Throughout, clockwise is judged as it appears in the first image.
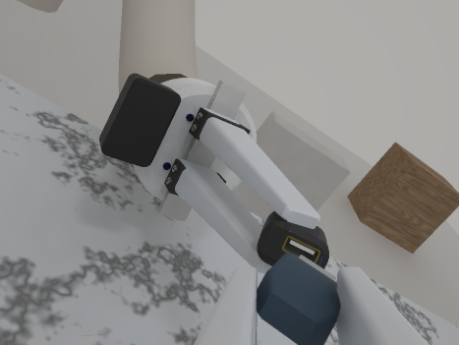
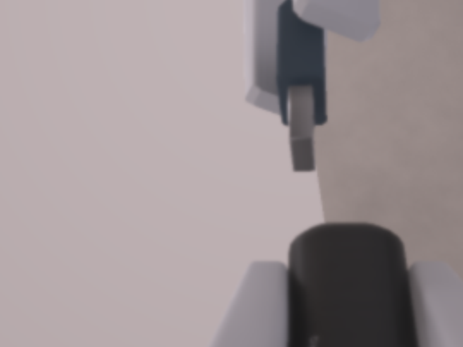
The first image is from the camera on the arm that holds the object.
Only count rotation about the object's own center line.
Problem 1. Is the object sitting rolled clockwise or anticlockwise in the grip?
clockwise
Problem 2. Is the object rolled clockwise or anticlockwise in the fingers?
clockwise
